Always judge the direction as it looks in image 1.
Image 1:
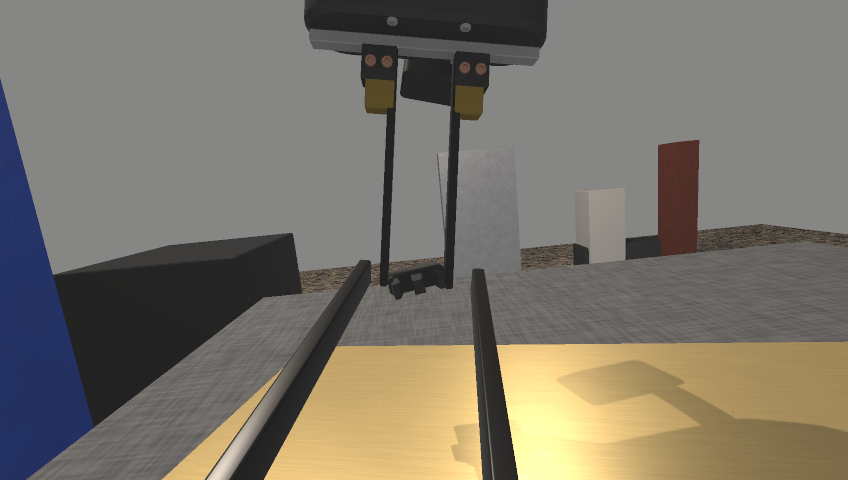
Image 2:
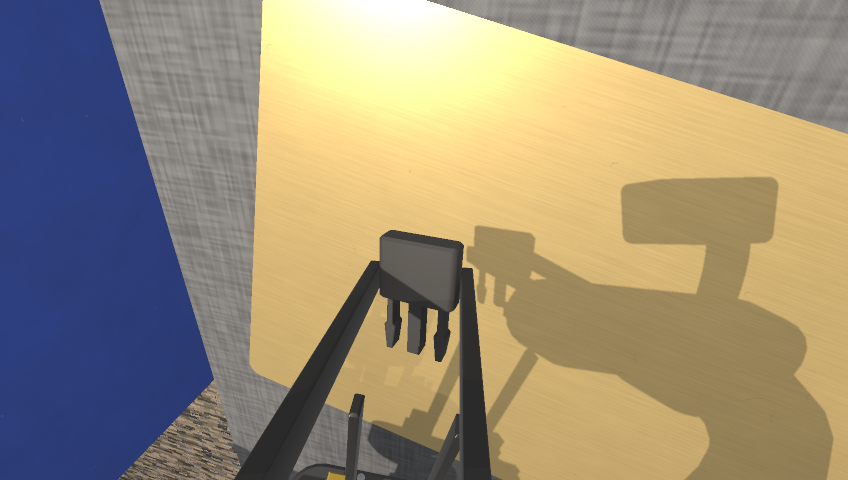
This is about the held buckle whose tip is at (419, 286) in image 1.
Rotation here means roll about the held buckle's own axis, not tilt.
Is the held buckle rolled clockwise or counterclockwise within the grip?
Counterclockwise
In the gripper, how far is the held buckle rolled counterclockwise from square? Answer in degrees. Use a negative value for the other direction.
16.1
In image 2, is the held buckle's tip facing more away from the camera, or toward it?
Away
